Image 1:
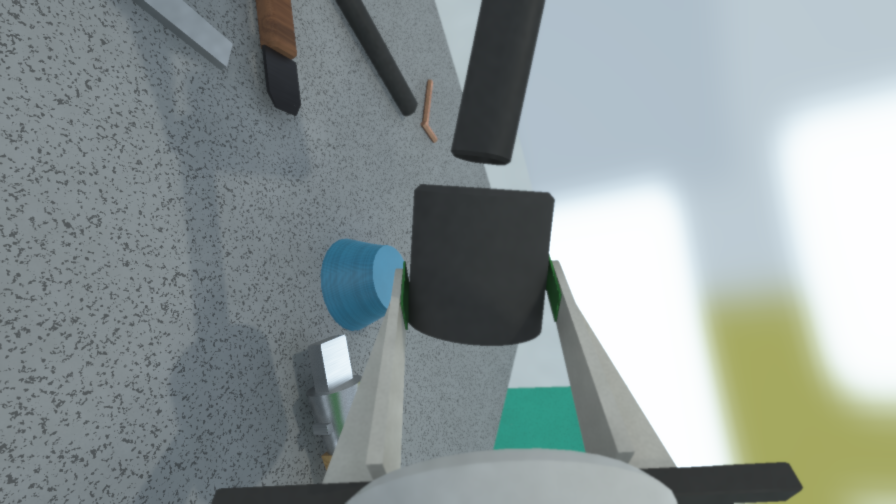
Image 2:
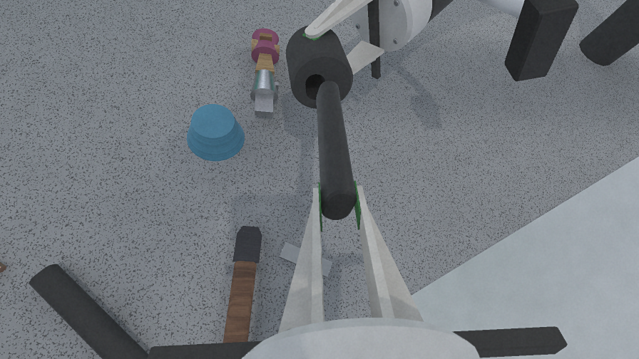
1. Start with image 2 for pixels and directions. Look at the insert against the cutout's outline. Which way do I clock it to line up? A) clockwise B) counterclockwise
B

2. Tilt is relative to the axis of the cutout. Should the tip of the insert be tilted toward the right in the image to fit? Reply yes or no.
no

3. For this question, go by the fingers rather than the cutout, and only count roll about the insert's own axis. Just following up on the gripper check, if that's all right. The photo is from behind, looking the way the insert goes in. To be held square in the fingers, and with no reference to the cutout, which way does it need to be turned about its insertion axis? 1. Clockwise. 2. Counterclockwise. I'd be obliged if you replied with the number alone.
2

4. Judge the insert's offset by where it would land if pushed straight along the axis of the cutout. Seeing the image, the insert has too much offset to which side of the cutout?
The right

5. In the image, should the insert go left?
Yes

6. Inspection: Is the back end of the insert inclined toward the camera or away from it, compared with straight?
The back end is inclined 8.2° toward the camera.
